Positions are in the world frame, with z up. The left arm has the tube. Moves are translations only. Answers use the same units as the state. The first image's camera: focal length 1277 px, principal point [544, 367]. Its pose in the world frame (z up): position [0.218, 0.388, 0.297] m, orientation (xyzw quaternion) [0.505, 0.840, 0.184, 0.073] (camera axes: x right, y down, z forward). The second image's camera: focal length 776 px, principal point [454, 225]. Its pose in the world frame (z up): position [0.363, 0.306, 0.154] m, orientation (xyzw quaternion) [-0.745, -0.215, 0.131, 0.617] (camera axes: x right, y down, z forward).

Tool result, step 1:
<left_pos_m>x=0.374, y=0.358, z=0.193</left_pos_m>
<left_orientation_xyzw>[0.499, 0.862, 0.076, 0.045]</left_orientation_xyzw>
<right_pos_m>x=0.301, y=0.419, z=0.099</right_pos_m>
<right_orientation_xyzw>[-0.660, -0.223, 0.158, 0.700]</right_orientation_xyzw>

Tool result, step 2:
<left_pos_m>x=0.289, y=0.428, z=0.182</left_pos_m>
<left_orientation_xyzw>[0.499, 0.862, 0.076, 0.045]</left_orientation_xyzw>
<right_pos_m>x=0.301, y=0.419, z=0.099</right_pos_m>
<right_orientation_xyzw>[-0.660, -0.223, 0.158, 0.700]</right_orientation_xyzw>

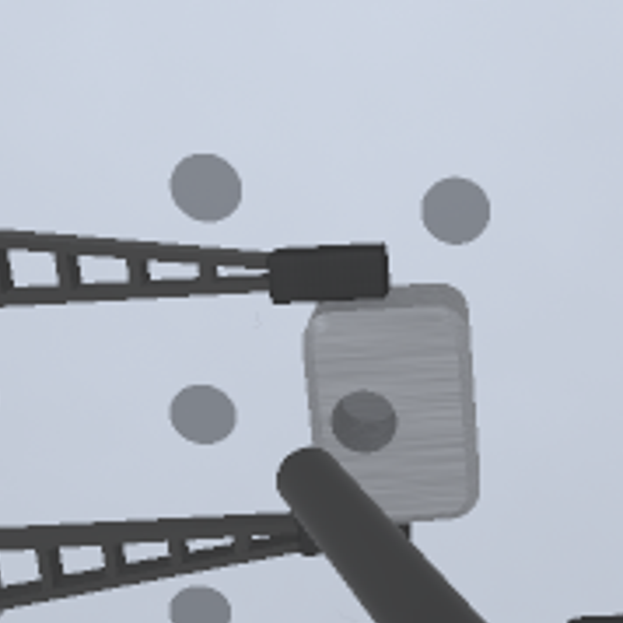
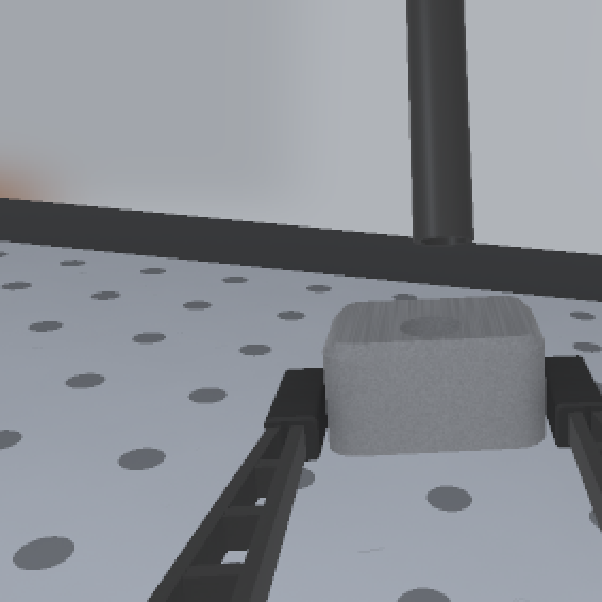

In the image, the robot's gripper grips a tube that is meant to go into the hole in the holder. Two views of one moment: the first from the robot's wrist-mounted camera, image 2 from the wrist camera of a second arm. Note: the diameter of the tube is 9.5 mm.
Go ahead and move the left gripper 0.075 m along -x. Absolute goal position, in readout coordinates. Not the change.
x=0.214, y=0.428, z=0.182
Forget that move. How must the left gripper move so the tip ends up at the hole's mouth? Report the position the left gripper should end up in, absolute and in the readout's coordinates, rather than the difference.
x=0.285, y=0.434, z=0.166
